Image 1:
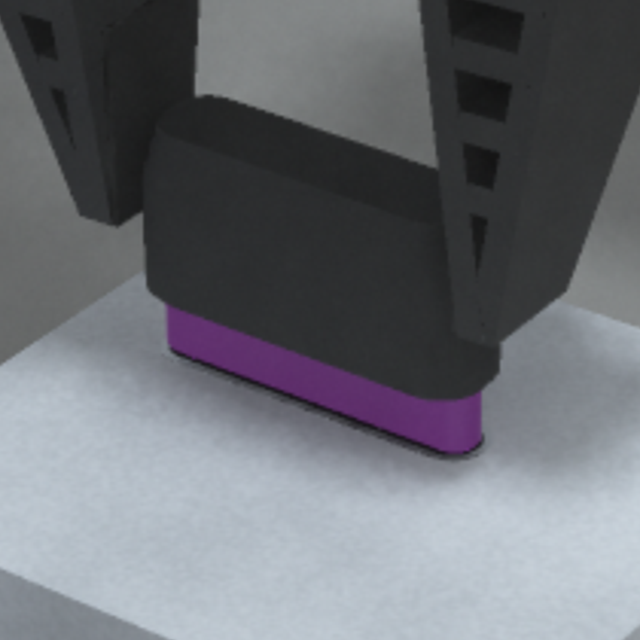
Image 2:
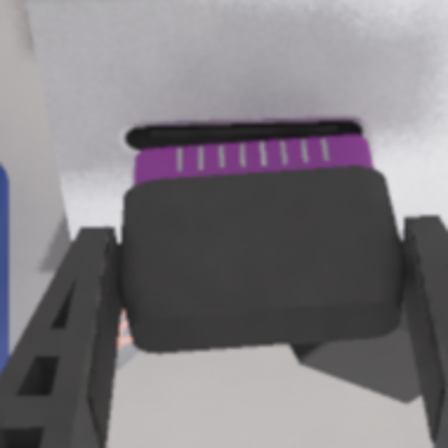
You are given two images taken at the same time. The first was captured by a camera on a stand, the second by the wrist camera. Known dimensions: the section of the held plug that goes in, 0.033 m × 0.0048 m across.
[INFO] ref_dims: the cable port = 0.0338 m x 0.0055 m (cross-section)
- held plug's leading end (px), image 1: (321, 389)
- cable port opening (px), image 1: (323, 391)
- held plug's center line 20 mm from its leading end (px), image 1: (317, 196)
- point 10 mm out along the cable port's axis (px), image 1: (321, 295)
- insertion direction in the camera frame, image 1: [0.02, 0.83, 0.56]
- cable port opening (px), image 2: (244, 135)
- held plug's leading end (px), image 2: (252, 151)
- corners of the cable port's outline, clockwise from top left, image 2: (124, 125), (362, 119), (360, 145), (128, 152)
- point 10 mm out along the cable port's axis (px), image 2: (246, 198)
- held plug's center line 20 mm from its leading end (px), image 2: (263, 294)
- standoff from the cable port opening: 1.5 mm
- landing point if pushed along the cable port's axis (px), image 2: (251, 143)
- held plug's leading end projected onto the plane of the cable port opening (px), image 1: (321, 402)
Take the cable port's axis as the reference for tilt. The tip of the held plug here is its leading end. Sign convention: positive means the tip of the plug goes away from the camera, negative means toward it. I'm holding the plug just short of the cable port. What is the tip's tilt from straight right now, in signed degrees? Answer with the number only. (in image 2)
-2
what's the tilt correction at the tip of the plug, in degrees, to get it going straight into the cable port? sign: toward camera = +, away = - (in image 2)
-2°
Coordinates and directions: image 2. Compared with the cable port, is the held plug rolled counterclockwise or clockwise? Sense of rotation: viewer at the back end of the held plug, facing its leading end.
counterclockwise
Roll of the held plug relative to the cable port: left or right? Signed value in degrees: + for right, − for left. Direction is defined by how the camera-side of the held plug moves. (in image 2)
-2
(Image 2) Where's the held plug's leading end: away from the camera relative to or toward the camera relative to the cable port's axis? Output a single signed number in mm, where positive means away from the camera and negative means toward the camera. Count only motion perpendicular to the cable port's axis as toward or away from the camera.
1.7
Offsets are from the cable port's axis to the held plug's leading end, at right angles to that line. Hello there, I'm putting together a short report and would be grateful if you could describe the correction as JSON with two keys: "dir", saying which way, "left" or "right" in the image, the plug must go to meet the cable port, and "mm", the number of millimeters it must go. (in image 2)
{"dir": "left", "mm": 1.0}
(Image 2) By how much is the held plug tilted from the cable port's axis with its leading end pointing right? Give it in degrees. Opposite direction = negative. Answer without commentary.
-1
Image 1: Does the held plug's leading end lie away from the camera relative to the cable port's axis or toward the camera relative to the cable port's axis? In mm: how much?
toward, 1.9 mm
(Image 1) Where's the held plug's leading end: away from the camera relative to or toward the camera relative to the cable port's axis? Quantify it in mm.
toward, 1.9 mm
